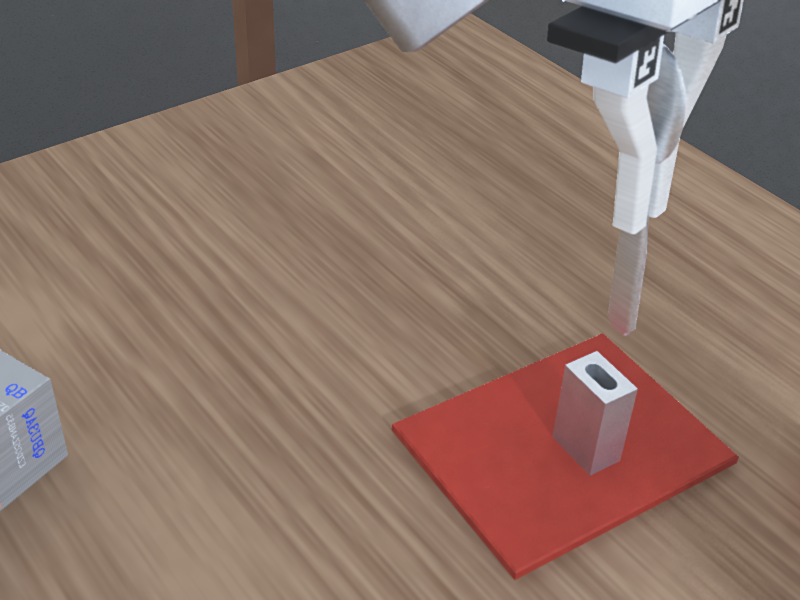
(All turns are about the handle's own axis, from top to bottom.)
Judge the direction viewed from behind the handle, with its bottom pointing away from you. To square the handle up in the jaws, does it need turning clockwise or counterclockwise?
Counterclockwise
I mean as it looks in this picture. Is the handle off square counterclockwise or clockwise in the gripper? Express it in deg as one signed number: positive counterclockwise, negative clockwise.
-15.1
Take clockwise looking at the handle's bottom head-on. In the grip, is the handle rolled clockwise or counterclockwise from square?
Counterclockwise
